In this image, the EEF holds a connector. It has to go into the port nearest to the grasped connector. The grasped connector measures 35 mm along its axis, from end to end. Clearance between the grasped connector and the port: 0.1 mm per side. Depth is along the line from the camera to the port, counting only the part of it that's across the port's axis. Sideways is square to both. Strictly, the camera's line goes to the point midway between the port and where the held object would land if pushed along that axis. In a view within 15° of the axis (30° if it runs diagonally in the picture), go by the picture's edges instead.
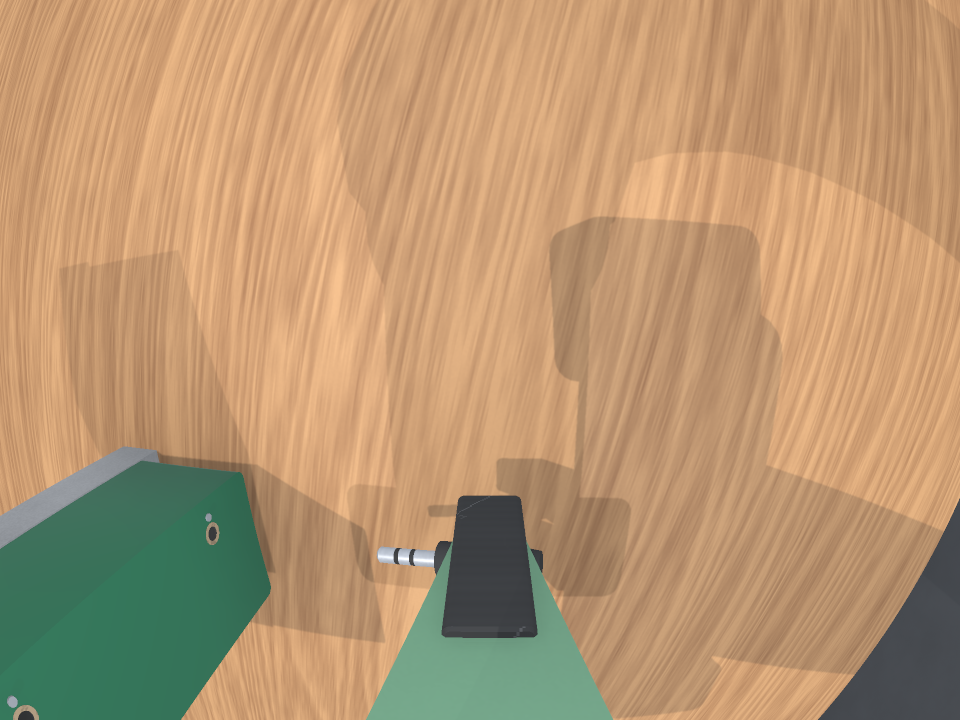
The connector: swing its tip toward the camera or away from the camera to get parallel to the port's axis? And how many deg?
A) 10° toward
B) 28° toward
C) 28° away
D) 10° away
A
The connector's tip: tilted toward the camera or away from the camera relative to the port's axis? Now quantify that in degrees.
away, 10°
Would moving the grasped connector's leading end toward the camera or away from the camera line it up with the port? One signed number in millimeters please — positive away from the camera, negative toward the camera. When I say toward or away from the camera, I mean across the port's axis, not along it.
1
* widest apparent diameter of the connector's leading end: 11 px
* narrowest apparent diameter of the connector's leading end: 5 px
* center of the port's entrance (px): (212, 533)
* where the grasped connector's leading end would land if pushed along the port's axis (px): (209, 531)
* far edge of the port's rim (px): (216, 534)
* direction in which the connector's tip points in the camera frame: [-0.97, 0.06, 0.24]
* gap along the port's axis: 45 mm
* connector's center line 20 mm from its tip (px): (468, 561)
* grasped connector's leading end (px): (379, 554)
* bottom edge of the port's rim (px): (211, 540)
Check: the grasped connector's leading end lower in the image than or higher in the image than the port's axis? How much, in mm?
0 mm
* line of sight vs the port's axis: 54°
